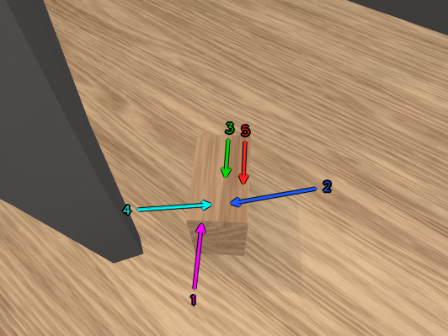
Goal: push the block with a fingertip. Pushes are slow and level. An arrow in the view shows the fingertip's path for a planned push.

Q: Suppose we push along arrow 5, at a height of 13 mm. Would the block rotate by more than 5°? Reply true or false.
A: true
